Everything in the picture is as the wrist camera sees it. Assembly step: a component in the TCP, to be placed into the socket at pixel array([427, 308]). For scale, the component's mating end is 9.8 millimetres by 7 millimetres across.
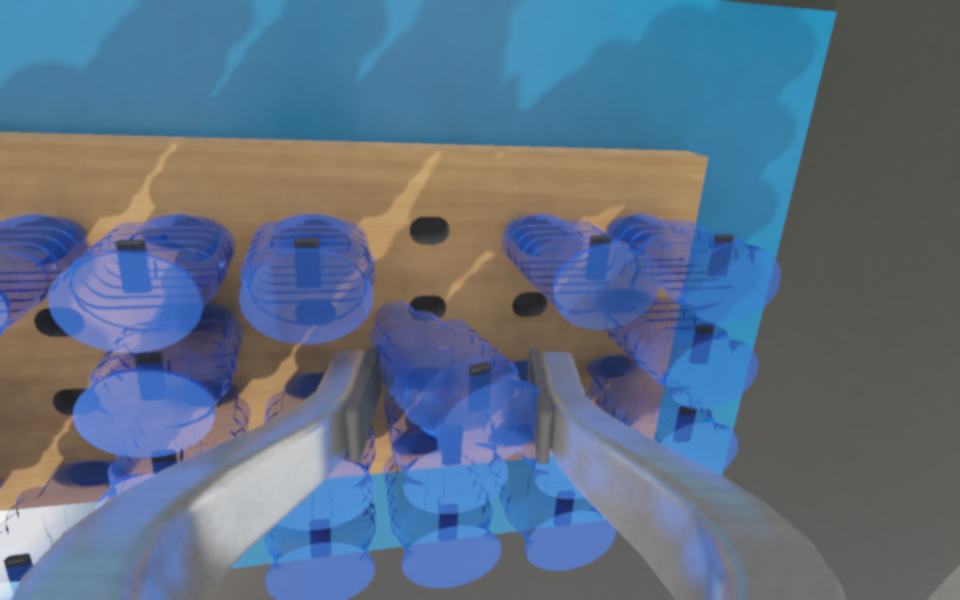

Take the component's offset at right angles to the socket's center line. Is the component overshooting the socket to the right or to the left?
left
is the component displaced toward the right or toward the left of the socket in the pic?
toward the left
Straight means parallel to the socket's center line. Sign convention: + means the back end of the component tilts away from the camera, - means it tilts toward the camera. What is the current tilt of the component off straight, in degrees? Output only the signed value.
+5
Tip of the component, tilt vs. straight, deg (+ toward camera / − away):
5°
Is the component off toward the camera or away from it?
toward
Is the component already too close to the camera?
Yes
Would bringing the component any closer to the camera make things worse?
Yes
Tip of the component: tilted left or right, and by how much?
Left by 14°
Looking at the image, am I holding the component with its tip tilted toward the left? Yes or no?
Yes
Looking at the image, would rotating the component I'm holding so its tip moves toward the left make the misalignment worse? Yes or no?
Yes
